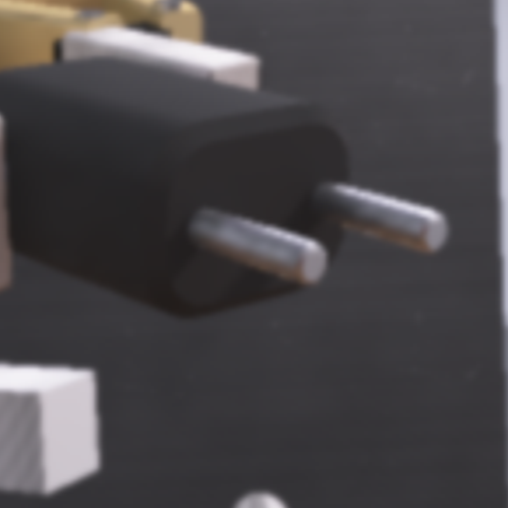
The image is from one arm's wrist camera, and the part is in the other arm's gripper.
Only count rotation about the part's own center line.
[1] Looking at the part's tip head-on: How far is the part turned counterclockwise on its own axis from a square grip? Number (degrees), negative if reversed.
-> -3

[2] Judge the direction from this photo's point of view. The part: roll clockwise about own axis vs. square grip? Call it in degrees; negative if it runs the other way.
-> 3

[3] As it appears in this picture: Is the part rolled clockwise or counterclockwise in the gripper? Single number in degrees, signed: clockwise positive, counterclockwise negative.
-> 3
